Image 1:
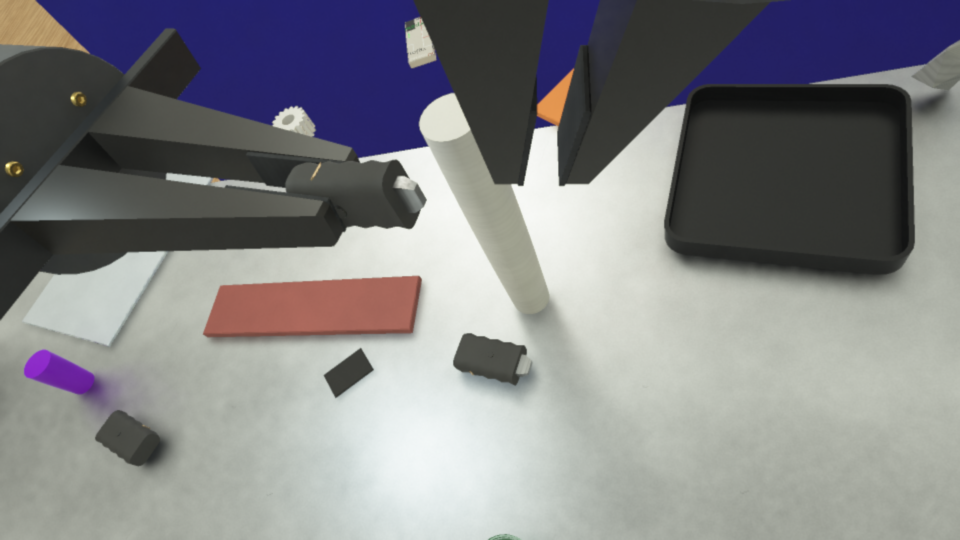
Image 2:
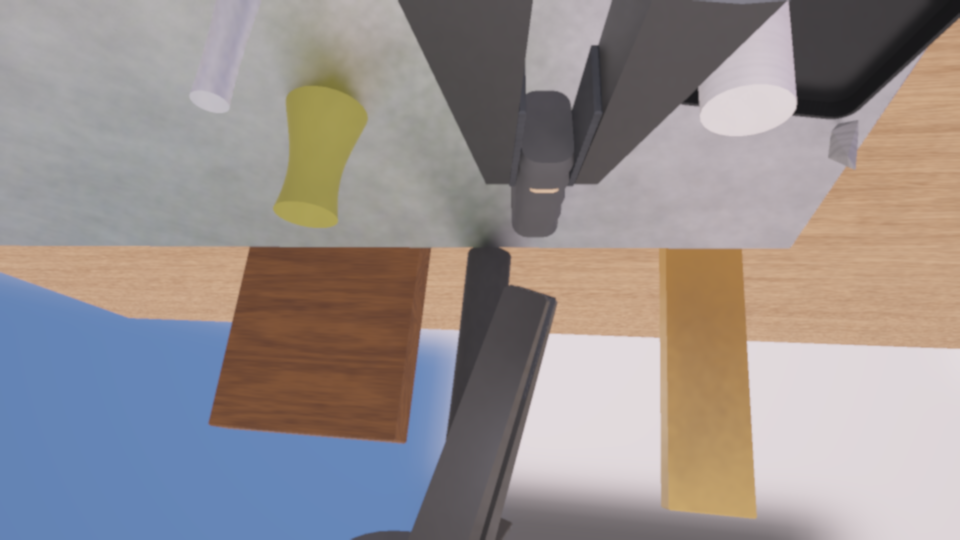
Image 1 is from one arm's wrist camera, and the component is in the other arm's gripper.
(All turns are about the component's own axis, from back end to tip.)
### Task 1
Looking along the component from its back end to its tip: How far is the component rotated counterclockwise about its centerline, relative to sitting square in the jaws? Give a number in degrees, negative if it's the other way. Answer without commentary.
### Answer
0
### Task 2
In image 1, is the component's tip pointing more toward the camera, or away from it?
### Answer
Toward
